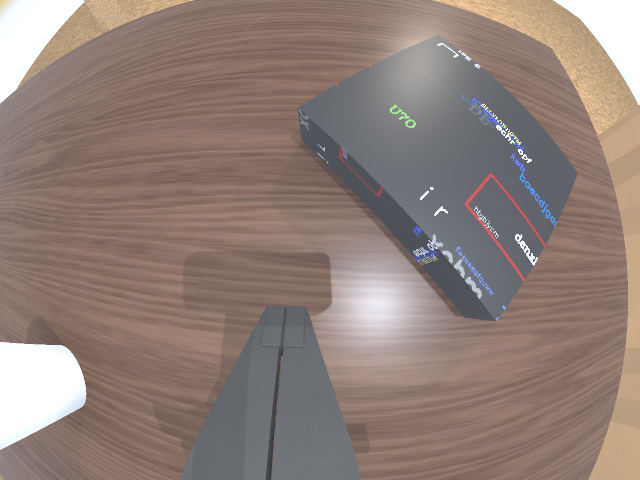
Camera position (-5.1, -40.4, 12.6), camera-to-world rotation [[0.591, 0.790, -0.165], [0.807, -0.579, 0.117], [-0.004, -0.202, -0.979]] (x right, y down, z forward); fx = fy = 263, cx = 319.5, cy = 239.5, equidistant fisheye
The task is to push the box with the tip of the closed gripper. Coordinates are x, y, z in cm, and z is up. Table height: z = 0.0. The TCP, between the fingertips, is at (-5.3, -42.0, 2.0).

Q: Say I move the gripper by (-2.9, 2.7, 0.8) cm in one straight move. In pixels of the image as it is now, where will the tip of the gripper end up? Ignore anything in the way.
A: (297, 212)

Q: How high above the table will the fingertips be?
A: 2.8 cm

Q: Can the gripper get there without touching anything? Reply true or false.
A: true
